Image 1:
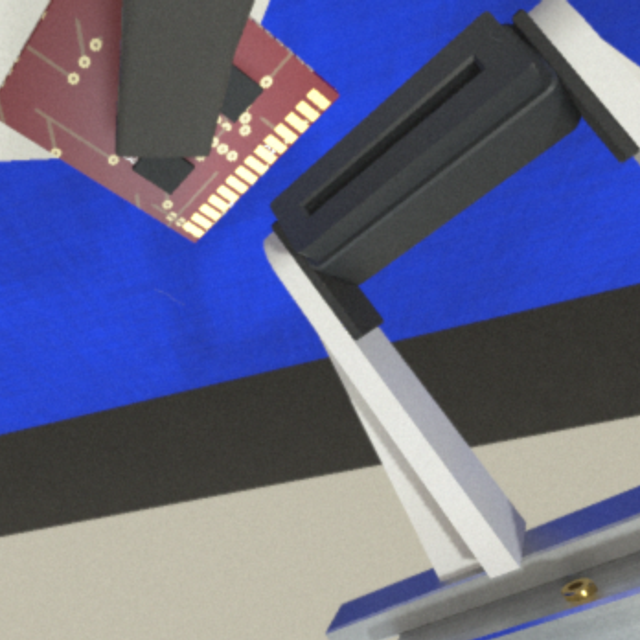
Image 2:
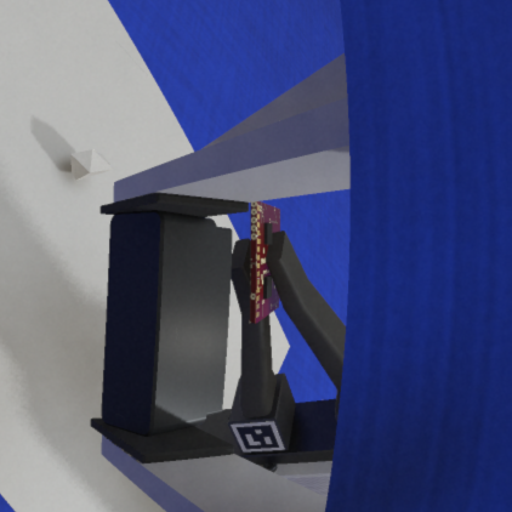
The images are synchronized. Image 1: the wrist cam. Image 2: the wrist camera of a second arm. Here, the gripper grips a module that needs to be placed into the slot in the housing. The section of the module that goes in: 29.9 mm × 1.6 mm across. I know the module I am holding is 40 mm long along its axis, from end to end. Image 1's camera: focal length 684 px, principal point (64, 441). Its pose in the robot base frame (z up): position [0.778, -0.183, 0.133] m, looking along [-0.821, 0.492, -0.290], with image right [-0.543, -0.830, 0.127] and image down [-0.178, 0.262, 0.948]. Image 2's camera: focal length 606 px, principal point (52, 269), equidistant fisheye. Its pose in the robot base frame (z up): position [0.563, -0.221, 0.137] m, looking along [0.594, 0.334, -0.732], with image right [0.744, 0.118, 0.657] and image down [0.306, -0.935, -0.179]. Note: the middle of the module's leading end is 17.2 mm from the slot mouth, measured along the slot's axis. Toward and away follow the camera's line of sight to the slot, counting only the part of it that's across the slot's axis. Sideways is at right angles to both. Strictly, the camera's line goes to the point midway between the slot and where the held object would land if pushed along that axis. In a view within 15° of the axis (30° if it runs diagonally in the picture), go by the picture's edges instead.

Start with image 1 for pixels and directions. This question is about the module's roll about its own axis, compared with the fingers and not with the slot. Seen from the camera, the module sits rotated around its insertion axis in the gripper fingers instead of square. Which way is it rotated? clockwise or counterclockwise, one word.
counterclockwise

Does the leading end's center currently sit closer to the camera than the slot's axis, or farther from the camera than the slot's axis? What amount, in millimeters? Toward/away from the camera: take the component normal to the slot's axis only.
4 mm farther

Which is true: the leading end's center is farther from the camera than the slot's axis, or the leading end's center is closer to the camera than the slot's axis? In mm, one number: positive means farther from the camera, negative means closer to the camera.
4

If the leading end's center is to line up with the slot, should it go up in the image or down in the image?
Up

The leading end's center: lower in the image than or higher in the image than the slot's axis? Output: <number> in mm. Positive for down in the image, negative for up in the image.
13

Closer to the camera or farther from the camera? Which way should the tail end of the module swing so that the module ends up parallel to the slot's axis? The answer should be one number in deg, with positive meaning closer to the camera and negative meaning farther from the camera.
23.5

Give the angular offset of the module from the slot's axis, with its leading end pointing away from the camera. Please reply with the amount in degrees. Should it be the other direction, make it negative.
-23.5

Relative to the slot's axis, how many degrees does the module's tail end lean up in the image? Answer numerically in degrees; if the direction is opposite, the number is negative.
3.5
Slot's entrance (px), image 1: (383, 143)
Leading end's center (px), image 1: (260, 173)
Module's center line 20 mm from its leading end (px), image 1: (161, 102)
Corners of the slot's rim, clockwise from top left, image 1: (302, 205), (472, 58), (480, 68), (307, 214)
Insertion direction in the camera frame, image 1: [0.73, 0.03, 0.68]
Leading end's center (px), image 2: (253, 262)
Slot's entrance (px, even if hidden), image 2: (207, 319)
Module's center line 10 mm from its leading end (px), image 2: (260, 260)
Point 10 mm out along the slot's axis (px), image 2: (233, 318)
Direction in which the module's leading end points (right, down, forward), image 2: [-0.50, 0.04, -0.87]
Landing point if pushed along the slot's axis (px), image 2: (210, 258)
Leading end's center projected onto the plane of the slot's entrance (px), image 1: (313, 203)

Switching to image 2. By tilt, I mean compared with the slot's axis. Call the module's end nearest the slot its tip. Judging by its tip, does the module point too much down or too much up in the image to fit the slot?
down

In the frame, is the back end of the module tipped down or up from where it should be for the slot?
up
